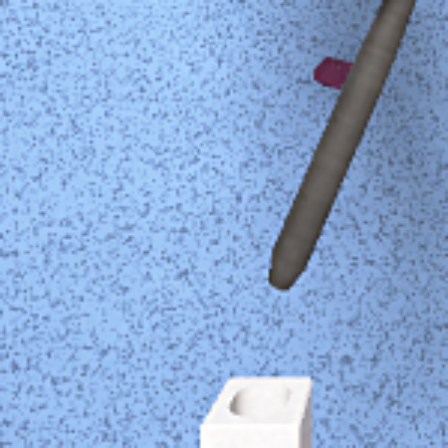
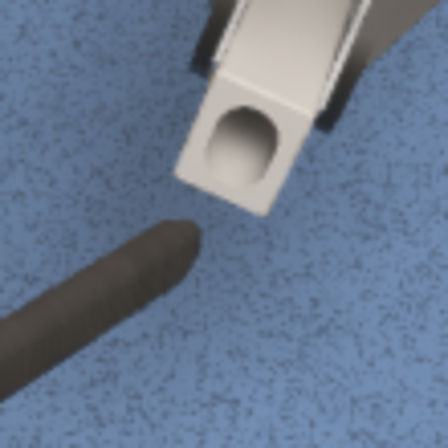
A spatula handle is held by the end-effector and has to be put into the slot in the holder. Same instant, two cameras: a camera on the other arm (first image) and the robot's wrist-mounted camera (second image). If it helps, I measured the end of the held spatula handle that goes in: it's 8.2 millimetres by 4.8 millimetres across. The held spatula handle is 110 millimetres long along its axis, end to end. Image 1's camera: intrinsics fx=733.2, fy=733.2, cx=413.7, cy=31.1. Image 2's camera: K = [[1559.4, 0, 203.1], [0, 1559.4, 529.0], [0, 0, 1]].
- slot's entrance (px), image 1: (260, 399)
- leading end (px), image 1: (277, 284)
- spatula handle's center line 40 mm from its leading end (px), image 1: (386, 32)
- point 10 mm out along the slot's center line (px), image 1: (261, 324)
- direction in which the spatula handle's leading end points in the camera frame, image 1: [-0.39, 0.91, -0.11]
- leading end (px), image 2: (190, 239)
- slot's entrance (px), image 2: (241, 147)
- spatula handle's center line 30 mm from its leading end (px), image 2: (21, 347)
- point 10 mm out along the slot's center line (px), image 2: (224, 192)
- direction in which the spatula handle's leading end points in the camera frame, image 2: [0.57, -0.49, 0.66]
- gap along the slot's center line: 14.0 mm
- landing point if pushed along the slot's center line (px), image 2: (216, 175)
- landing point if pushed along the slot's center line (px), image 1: (276, 384)
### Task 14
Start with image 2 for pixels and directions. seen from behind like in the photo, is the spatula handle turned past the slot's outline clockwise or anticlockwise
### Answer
anticlockwise
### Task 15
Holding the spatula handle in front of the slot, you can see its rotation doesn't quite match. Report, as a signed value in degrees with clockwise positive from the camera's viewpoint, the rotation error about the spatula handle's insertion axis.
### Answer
-16.3 degrees
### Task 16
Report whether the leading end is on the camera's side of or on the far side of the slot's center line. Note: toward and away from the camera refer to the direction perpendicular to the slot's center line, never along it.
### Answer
far side
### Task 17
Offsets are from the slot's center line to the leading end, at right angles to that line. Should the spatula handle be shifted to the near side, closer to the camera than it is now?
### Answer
Yes
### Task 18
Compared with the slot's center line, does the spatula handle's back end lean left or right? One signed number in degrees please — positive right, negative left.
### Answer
-23.2
